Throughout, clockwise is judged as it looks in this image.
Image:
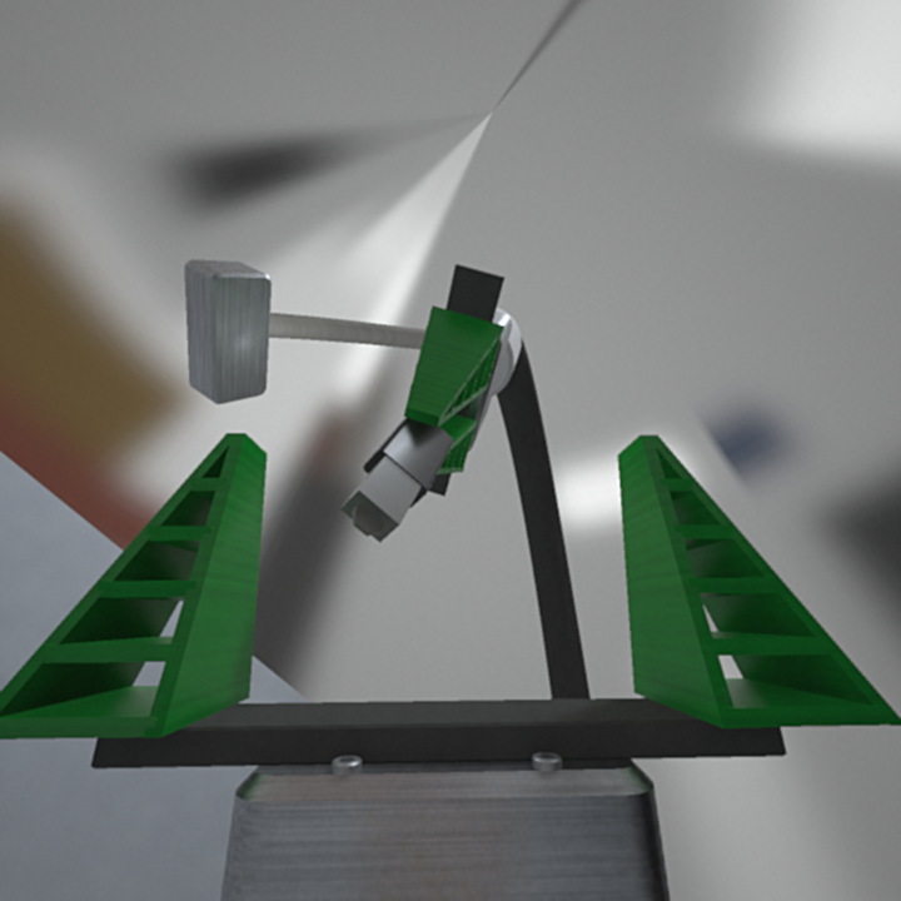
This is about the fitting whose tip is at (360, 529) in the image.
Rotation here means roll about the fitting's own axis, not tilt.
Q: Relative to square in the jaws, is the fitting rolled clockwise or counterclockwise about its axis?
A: clockwise
